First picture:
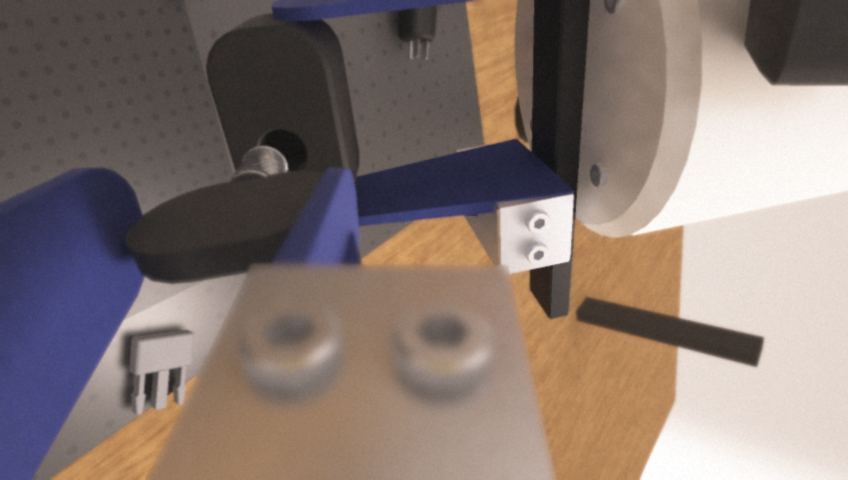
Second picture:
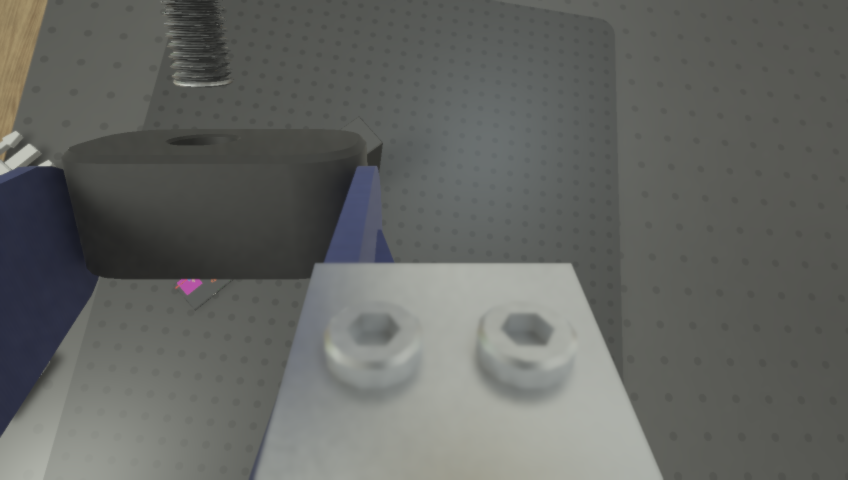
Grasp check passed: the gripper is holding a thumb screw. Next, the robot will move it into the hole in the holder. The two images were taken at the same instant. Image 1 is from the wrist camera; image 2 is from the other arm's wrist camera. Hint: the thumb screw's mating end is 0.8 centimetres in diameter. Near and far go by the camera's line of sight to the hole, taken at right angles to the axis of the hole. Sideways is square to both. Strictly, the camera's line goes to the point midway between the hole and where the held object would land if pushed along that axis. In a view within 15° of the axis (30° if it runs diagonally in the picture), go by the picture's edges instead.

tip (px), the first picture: (265, 165)
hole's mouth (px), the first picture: (282, 152)
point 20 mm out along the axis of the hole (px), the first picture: (253, 201)
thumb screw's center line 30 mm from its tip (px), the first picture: (225, 254)
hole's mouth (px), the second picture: (203, 139)
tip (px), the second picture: (204, 83)
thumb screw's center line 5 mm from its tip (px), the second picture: (198, 44)
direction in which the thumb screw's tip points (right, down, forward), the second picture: [-0.02, 0.90, 0.43]
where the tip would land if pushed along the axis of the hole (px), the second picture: (211, 138)
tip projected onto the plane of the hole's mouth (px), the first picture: (275, 149)

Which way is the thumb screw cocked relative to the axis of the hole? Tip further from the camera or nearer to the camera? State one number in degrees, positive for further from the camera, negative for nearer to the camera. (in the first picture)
5

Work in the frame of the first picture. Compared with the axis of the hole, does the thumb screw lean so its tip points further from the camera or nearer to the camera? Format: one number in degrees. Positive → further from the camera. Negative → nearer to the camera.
5

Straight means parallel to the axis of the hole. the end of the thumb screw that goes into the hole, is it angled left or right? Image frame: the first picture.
left

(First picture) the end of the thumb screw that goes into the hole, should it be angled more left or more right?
right
